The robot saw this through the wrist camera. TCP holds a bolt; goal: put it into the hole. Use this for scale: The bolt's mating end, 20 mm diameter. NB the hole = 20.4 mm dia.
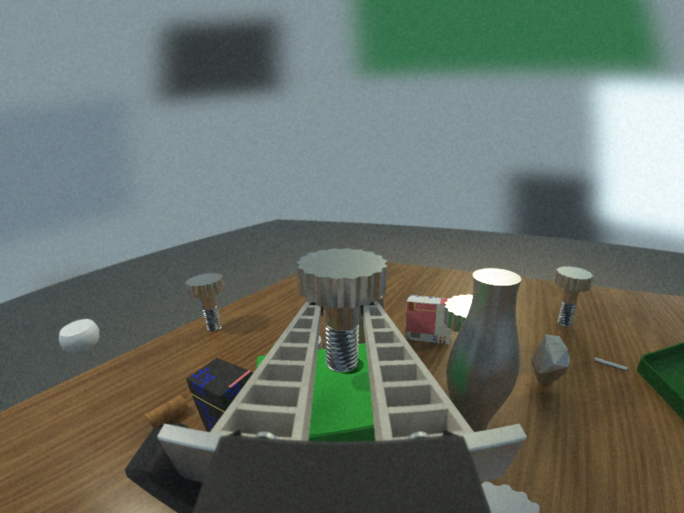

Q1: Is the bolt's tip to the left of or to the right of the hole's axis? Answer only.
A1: Left
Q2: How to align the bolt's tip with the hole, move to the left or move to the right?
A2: Right
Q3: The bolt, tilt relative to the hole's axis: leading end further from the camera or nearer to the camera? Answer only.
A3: Further
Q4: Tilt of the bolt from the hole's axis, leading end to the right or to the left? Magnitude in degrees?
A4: 3° left
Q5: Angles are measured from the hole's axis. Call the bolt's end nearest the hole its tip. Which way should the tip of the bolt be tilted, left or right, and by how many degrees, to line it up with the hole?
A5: Right, 3 degrees
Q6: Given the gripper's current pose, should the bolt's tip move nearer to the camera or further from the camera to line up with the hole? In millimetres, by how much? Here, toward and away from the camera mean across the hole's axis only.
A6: 17 mm further
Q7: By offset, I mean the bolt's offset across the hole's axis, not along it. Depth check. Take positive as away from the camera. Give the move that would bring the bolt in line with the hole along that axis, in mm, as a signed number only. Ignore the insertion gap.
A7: +17
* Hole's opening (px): (349, 365)
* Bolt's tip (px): (341, 363)
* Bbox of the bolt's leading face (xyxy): [327, 355, 356, 372]
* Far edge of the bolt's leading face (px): (341, 355)
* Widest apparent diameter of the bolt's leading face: 29 px
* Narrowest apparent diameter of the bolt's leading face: 18 px
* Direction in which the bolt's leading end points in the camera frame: [0.00, 0.95, 0.32]
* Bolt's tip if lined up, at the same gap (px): (348, 348)
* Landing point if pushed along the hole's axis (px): (343, 380)
